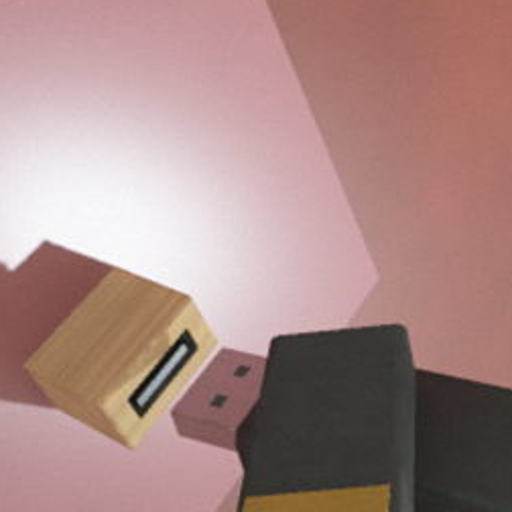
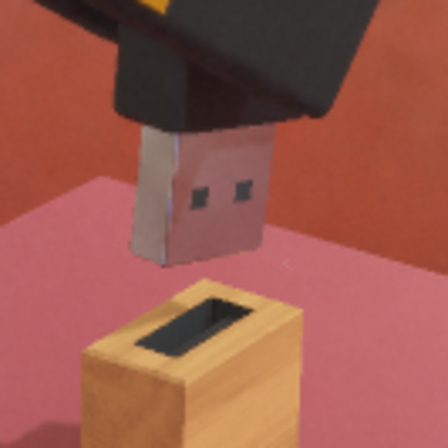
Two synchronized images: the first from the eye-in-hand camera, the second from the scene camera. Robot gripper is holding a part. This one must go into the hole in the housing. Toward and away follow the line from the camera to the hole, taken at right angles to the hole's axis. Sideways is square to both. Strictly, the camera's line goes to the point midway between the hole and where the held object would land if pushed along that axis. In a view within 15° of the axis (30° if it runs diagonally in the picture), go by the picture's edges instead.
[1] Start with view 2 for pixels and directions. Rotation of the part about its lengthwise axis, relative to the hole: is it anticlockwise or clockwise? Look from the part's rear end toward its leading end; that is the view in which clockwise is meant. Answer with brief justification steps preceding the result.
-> Across its leading end, its midline runs from (177,244) to (214,259)
Matched to the hole, that would run from (174,245) to (217,258)
So it's rolled about 11° clockwise
Final answer: Clockwise
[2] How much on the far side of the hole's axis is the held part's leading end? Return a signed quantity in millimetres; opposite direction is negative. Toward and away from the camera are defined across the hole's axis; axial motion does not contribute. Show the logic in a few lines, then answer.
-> View 2: leading end at (195,252), hole at (194,326)
View 1: leading end at (200,389), hole at (164,372)
Let g be the gap along the axis, d the offset away from view 2's camera, and s the offset to the right in view 2
s ≈ 0.0 mm
In view 2 it looks 6.4 mm out along the axis: 0.9 g + 0.43 d = 6.4
In view 1 it looks 0.0 mm across the axis (down is positive): -0.97 d - 0.25 s = 0.0
Solving: g = 7.1 mm, d = 0.0 mm
Final answer: 0.0
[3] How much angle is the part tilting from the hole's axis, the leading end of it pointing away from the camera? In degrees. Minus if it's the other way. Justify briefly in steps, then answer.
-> If it were straight, the part would be seen about 66° from end-on
It's seen about 74° from end-on
Its rear end leans 74 - 66 = 8° further from the camera, so its leading end points nearer to the camera
Final answer: -8
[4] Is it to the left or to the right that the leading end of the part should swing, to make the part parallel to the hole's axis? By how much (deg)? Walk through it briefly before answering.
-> Leading end at (195,252)
10 mm back along its center line: (208,138)
If it were straight, that would be at (198,142)
The difference has a component of 10.2 px to the right
At about 11.83 px/mm, that's 10.2 / 11.83 = 0.9 mm
Its rear end leans asin(0.9 / 10) = 5° that way, so its leading end points to the left
Final answer: Right, 5 deg
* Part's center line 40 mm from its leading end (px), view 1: (472,459)
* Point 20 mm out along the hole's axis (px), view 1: (271,424)
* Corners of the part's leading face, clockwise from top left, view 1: (221,345), (229,369), (177,436), (168,411)
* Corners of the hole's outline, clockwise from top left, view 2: (130,344), (211,295), (256,309), (176,359)
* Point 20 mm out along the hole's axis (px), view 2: (199,110)
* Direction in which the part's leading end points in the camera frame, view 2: [-0.10, 0.94, 0.33]
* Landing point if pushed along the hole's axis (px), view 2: (194,326)
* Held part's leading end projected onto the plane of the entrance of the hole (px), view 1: (164,372)
